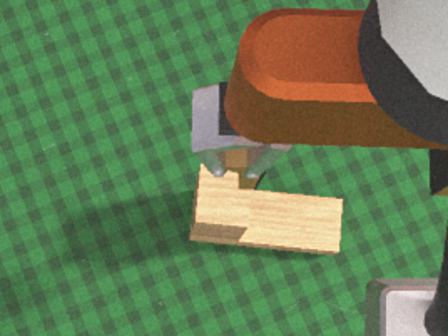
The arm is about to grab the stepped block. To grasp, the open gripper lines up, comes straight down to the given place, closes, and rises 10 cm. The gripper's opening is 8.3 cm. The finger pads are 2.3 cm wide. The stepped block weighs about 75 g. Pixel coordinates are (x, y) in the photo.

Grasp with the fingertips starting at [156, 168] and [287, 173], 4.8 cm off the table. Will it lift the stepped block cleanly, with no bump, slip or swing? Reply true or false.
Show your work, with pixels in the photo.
Way in: clear.
The fingers overlap it by 2.7 cm from their tips.
Width at the pads: 3.1 cm
Once gripped, the pads press on it head-on.
Weight: about 75 g
Center of mass: [242, 212], 2.3 cm horizontally from the middle of where it's gripped
The pads can hold that.
Answer: true
